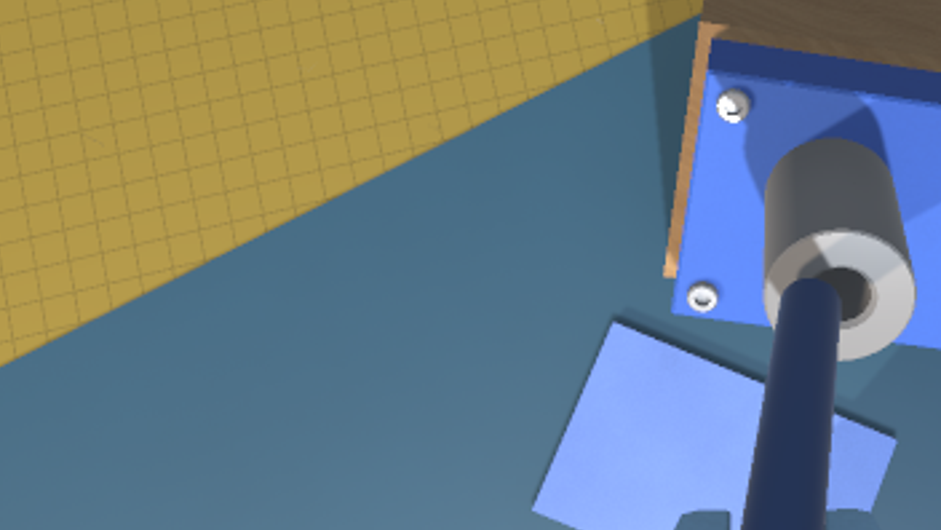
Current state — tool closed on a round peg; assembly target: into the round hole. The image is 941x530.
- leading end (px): [810, 305]
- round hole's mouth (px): [840, 298]
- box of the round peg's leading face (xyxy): [779, 278, 841, 331]
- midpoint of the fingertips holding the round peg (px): [777, 526]
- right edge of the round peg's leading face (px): [841, 304]
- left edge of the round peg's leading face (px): [780, 306]
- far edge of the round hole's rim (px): [842, 324]
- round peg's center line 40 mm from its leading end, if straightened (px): [821, 495]
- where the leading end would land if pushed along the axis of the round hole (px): [809, 291]
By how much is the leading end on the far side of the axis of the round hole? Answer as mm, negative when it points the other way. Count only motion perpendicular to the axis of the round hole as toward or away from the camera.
-2
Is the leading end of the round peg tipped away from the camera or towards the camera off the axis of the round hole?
away
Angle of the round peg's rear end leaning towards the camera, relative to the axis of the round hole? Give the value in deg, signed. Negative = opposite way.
3
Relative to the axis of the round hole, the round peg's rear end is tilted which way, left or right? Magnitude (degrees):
left, 5 degrees
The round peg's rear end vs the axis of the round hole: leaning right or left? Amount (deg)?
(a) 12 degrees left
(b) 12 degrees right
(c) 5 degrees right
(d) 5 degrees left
d
